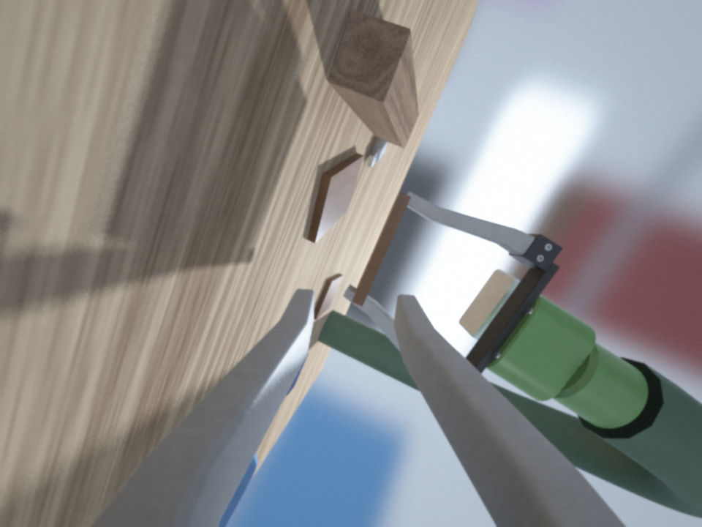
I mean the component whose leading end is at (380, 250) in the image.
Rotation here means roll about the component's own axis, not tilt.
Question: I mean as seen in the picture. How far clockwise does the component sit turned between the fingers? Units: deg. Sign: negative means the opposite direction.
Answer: -9
